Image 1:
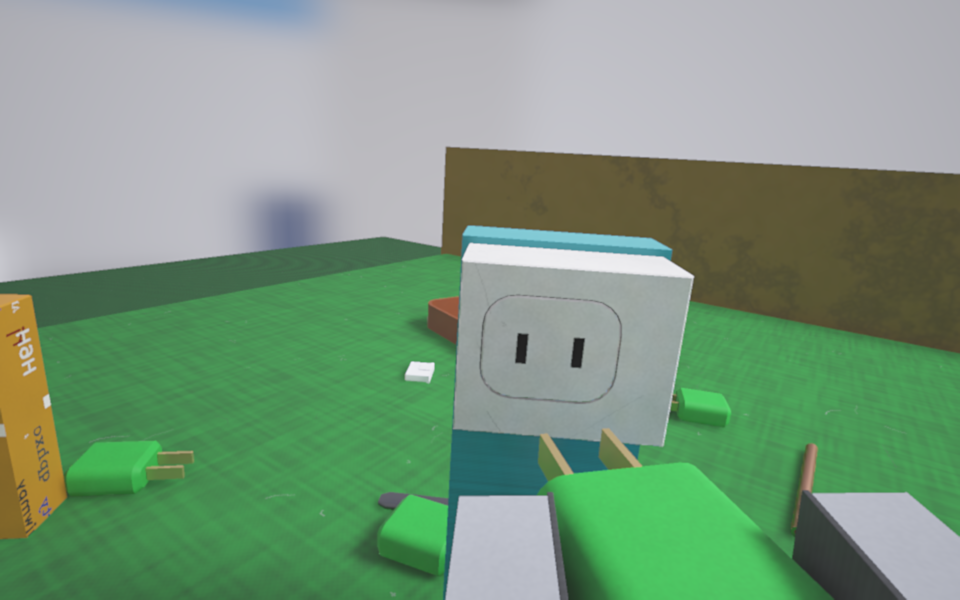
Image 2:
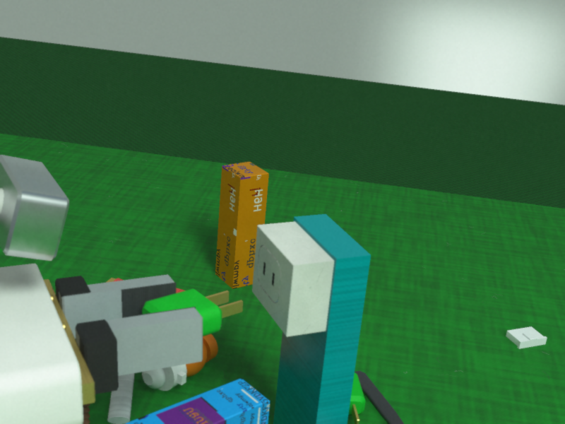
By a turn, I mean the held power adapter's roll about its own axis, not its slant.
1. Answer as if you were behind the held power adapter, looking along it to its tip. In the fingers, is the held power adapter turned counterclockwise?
no
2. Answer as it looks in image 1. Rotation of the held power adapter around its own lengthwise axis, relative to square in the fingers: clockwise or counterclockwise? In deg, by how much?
5 deg clockwise
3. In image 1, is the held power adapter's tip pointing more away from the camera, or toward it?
away
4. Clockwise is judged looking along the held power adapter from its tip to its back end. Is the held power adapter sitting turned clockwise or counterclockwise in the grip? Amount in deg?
5 deg counterclockwise
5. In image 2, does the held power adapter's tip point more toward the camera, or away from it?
away
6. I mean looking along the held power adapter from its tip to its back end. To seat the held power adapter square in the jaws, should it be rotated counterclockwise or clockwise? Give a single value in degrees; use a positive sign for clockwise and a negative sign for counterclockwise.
5
